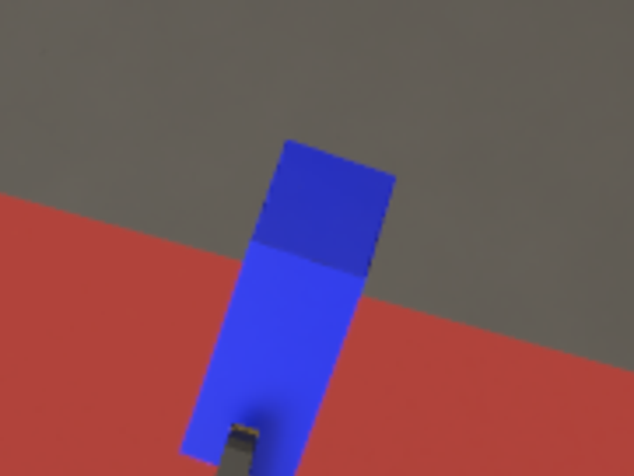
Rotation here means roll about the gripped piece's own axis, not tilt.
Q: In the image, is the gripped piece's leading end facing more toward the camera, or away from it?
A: toward
